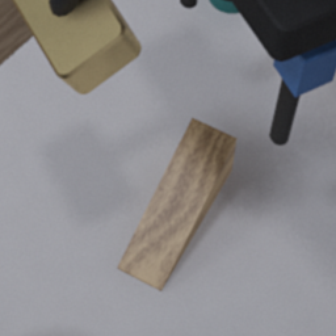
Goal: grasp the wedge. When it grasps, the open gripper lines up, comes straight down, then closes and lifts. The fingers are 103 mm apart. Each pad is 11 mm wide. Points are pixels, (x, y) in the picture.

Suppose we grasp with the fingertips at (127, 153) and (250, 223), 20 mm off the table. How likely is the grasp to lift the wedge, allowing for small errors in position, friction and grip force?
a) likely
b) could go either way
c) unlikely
a
